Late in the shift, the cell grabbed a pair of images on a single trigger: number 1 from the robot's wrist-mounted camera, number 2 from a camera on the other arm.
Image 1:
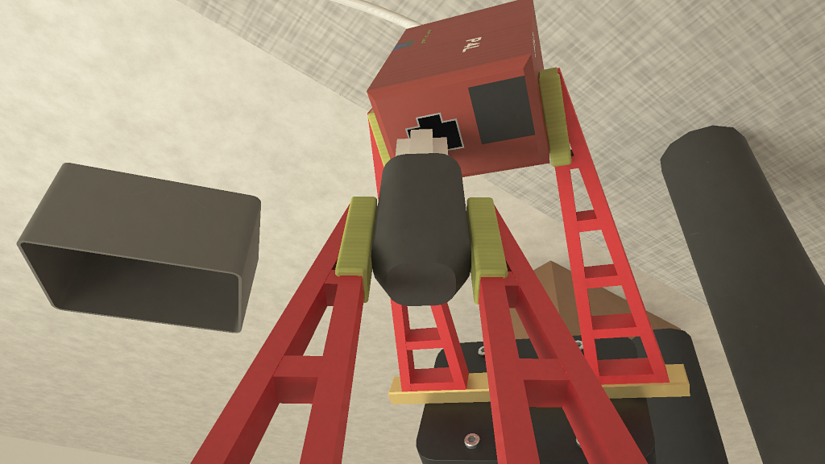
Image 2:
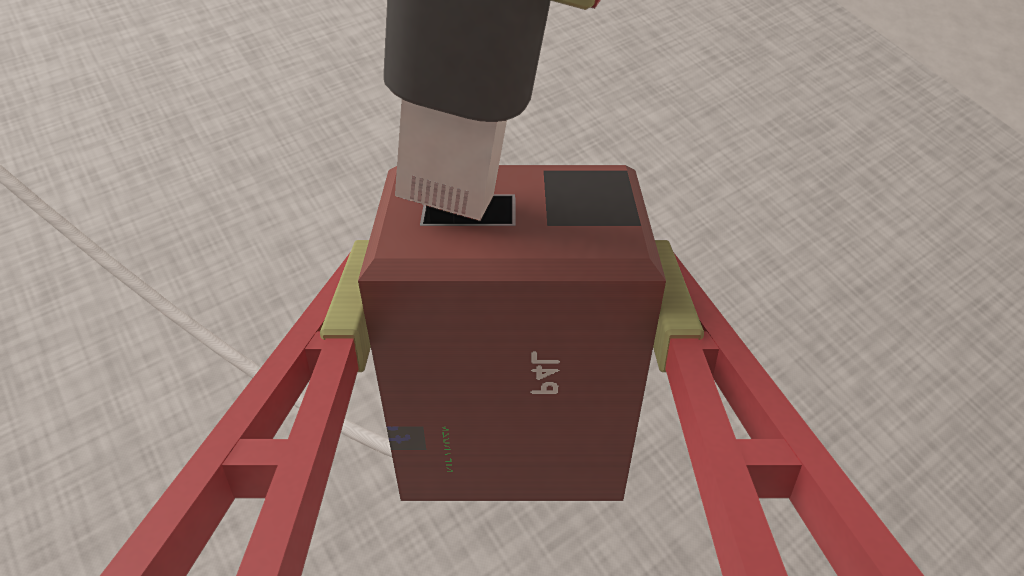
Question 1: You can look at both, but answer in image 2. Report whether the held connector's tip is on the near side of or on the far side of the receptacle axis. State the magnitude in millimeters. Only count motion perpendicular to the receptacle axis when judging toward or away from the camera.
1 mm to the near side

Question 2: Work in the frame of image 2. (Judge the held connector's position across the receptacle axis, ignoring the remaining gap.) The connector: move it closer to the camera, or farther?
Farther

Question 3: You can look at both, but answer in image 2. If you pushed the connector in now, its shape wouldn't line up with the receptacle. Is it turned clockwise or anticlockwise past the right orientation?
It's turned clockwise past it.

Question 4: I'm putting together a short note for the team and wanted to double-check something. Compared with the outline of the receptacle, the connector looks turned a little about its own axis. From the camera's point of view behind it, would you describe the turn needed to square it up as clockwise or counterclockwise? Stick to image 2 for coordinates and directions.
Counterclockwise

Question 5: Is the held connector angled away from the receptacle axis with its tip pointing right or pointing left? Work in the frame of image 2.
left

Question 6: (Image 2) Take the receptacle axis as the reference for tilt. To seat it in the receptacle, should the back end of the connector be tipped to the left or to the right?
left
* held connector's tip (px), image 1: (422, 150)
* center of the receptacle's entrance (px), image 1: (434, 138)
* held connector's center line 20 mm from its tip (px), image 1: (422, 192)
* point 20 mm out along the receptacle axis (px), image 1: (420, 181)
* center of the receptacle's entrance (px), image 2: (469, 209)
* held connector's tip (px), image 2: (445, 197)
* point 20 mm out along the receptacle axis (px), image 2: (461, 67)
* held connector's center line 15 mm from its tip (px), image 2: (458, 90)
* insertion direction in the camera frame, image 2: [0.00, 0.76, 0.65]
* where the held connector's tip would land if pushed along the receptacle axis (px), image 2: (446, 214)
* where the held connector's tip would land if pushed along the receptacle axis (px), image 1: (424, 145)

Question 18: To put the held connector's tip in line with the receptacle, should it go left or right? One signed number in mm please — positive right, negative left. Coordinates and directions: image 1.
2

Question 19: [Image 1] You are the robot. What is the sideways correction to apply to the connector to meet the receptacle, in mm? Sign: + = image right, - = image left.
+2 mm
